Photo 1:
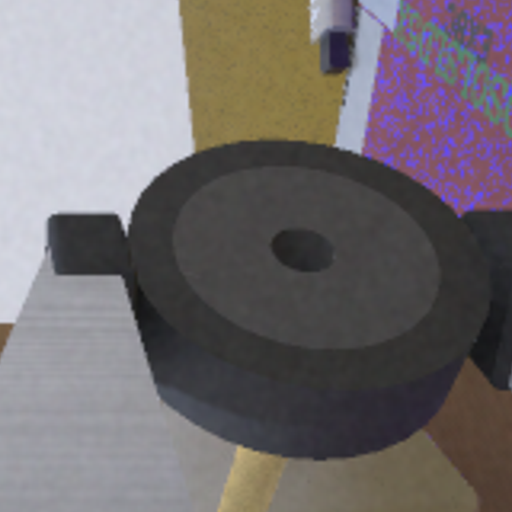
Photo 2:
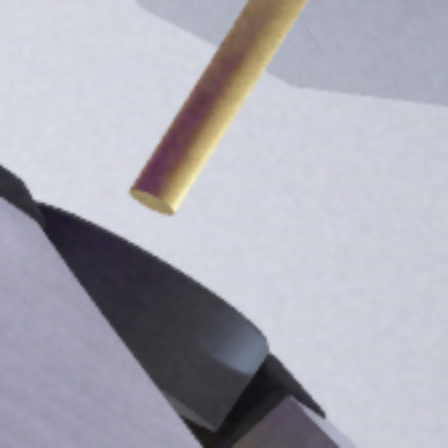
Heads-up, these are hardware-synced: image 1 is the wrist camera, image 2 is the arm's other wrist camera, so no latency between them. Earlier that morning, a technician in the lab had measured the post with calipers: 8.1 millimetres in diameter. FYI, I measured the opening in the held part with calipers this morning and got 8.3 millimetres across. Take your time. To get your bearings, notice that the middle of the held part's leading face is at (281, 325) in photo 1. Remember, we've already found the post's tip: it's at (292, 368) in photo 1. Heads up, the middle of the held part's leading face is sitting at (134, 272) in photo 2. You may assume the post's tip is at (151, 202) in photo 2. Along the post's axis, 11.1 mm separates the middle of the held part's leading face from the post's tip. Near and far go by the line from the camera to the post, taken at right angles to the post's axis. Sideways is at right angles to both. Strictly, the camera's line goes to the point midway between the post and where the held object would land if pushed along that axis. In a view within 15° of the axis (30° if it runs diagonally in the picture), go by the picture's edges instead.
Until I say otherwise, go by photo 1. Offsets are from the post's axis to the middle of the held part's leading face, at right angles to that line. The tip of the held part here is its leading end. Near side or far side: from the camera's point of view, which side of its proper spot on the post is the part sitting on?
Near side

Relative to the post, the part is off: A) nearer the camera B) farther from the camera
A

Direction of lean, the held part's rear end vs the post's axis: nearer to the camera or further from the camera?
Further
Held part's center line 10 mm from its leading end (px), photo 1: (294, 277)
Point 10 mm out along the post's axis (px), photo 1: (306, 328)
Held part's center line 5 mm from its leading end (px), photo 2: (118, 297)
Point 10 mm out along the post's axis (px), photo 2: (119, 253)
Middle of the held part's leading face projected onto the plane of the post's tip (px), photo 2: (170, 215)
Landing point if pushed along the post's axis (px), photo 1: (266, 370)

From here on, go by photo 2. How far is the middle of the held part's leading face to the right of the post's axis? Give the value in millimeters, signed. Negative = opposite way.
4

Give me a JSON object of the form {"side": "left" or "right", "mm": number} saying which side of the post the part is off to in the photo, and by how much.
{"side": "right", "mm": 4}
